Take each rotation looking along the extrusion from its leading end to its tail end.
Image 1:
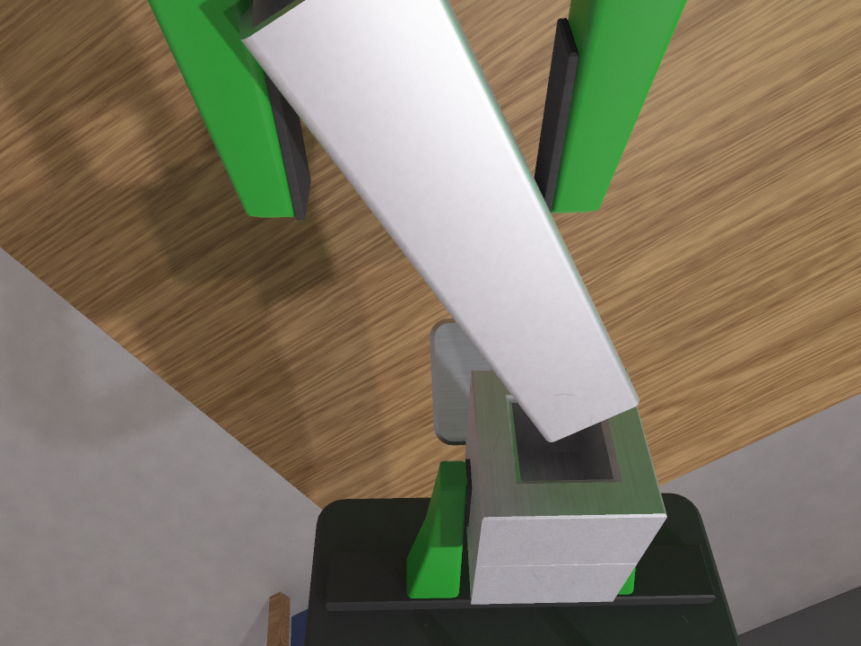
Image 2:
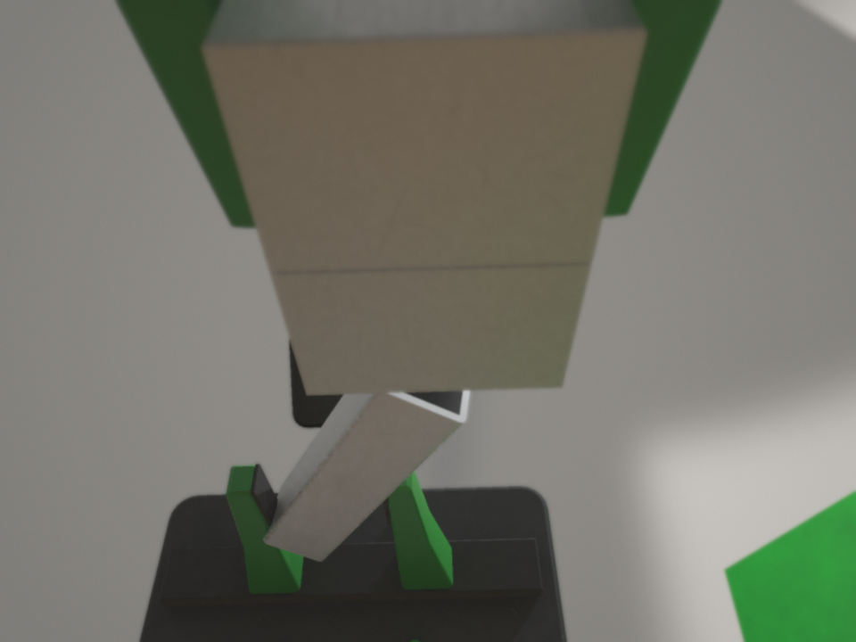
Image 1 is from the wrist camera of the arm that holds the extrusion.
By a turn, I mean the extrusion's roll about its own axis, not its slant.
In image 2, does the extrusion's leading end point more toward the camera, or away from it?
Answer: toward
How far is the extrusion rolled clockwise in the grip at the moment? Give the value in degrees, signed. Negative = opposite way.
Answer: +11
